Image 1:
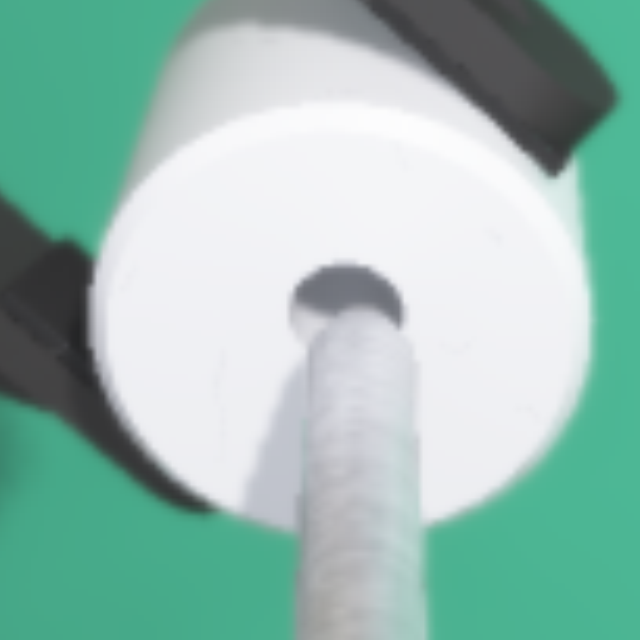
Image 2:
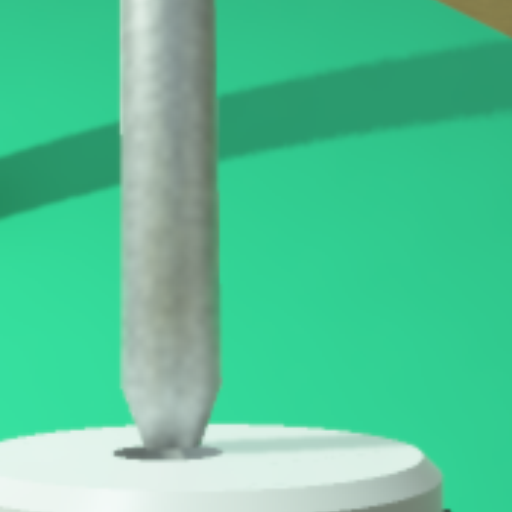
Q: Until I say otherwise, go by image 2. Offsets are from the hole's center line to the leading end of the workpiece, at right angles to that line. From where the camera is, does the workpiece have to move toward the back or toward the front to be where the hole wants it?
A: front
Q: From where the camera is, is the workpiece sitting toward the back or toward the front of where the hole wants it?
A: back
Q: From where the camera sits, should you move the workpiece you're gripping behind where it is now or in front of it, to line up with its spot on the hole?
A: In front
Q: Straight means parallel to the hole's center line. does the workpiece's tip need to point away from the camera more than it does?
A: yes
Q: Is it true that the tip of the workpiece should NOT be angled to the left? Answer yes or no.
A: no
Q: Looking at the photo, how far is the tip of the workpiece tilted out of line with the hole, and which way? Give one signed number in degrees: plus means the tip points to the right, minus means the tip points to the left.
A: 2°
